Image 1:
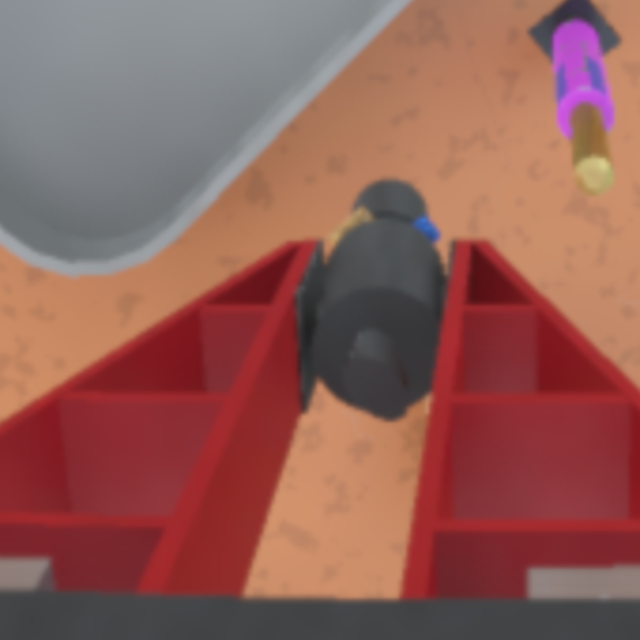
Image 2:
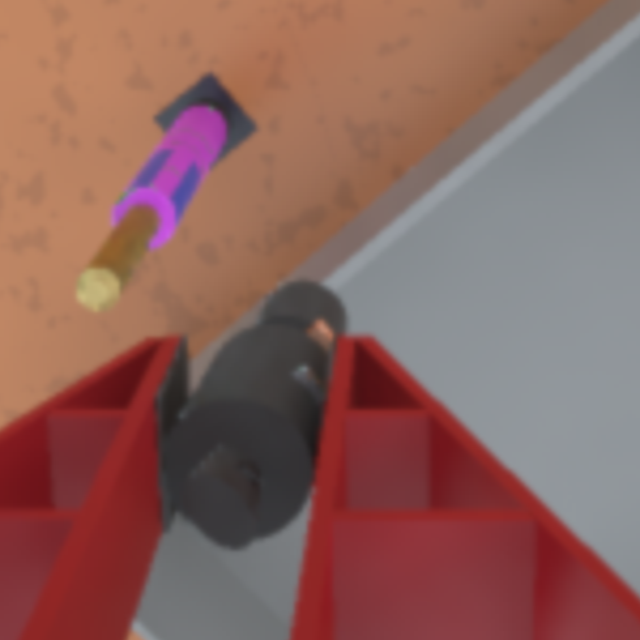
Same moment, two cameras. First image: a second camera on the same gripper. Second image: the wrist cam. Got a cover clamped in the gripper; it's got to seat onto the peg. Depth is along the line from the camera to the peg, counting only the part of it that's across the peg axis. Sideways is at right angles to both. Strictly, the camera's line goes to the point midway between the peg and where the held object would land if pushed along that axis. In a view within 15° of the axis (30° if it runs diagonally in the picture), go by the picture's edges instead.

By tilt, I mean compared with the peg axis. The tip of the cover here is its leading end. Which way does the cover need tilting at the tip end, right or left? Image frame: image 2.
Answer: Left
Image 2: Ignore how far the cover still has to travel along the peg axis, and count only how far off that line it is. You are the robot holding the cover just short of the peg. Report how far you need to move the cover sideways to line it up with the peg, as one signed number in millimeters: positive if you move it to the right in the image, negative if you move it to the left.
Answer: -24.5 mm
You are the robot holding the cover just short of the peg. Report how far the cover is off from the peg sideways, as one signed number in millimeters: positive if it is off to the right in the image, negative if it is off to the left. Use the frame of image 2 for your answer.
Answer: +24.5 mm
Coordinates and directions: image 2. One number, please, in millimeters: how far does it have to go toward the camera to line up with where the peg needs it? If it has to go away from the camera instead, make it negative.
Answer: -12.2 mm
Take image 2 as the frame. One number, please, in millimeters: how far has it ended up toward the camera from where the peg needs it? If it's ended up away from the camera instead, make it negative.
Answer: +12.2 mm
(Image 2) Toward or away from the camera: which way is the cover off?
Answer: Toward the camera
